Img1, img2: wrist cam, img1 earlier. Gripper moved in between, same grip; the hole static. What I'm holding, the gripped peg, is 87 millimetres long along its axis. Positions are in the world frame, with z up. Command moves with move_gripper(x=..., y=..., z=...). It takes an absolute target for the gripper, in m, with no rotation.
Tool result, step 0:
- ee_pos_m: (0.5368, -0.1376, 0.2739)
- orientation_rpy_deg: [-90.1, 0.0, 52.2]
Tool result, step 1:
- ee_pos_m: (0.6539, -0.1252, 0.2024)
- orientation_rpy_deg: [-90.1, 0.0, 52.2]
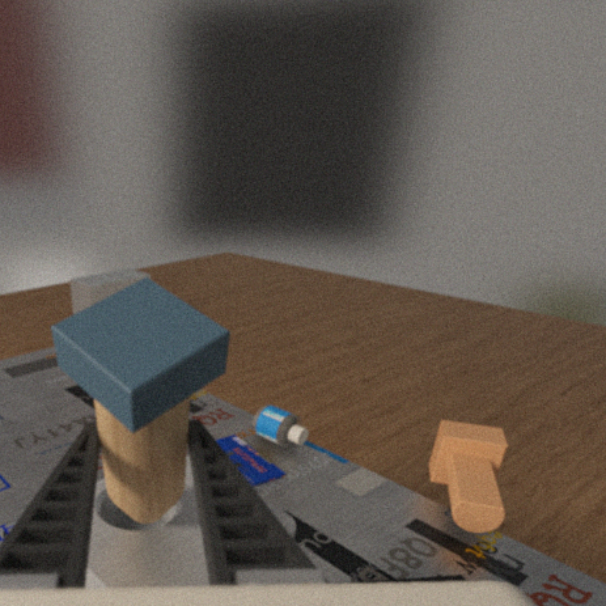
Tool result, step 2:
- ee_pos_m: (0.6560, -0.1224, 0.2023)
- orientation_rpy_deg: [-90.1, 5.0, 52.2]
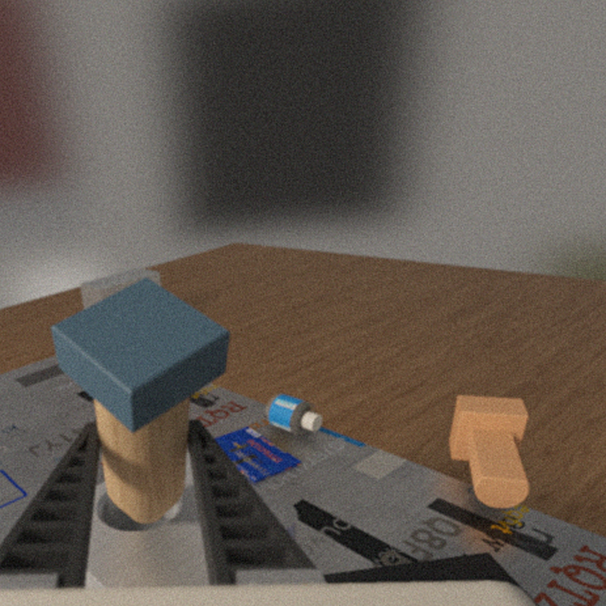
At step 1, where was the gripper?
(0.6539, -0.1252, 0.2024)

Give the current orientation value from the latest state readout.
[-90.1, 5.0, 52.2]
